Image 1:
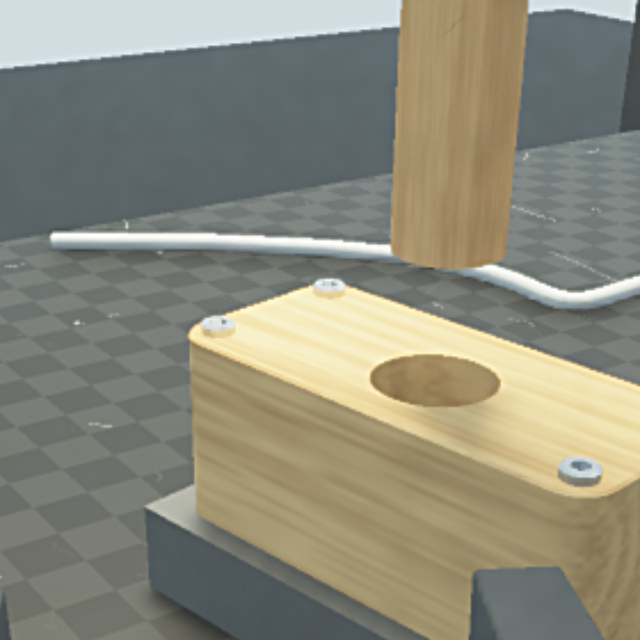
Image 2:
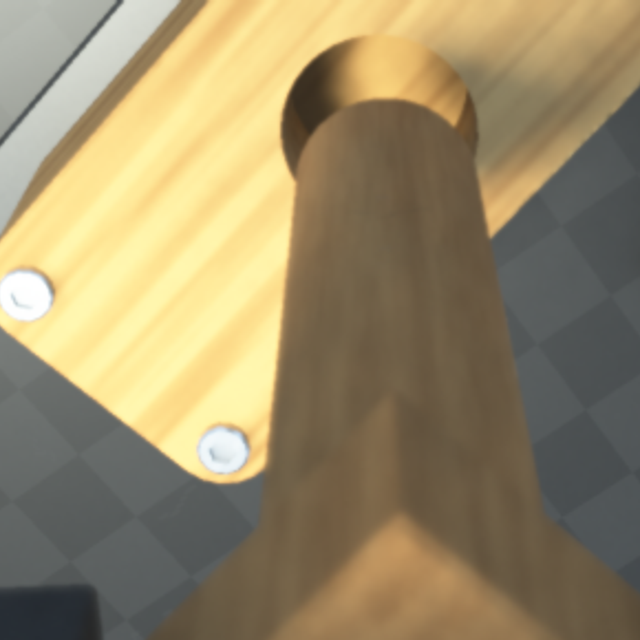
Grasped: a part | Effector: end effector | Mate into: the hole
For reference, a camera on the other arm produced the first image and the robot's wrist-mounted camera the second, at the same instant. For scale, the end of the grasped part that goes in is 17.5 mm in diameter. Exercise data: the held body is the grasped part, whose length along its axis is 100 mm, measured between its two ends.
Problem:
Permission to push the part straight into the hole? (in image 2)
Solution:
Yes. It's lined up and straight, so guide it straight in.
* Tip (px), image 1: [448, 249]
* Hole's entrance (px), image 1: [434, 379]
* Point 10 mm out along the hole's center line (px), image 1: [438, 320]
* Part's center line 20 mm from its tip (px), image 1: [457, 113]
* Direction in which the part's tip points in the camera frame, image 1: [-0.01, 0.85, 0.52]
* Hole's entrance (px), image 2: [379, 134]
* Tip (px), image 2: [387, 188]
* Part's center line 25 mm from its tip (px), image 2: [391, 277]
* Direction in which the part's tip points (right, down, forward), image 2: [-0.08, -0.47, 0.88]
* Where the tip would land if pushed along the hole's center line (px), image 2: [385, 128]
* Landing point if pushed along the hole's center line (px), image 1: [439, 381]
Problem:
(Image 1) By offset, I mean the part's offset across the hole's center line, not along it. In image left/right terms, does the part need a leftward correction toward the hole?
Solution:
Yes
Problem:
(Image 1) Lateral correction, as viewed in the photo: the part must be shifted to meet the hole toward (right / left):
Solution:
Left
